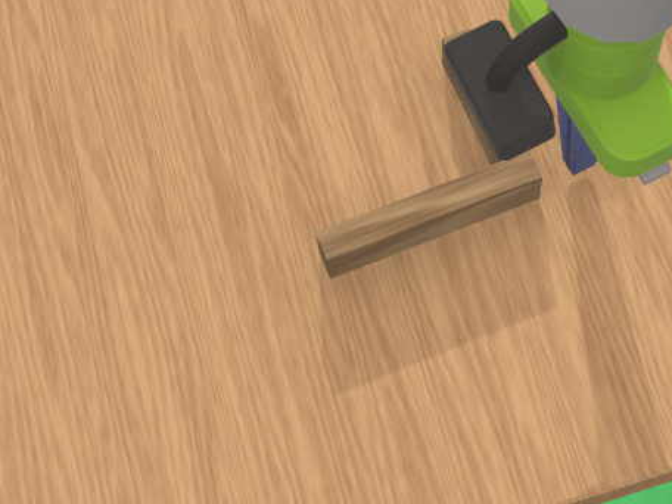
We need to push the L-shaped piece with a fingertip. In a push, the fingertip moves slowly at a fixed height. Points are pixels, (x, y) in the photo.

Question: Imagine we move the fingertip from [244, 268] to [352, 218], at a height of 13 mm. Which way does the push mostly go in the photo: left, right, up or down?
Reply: right

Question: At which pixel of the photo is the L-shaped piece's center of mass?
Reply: [452, 170]

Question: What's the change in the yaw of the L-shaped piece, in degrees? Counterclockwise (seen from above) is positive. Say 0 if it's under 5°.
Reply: 0
